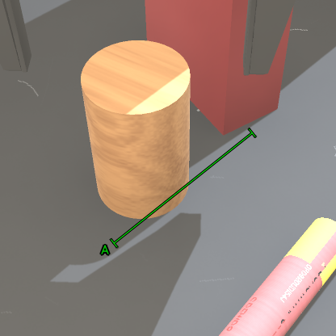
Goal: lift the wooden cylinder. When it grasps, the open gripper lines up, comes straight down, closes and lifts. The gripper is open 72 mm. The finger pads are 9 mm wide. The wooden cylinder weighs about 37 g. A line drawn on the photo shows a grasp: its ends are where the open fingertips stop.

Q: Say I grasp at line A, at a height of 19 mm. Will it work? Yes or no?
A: No
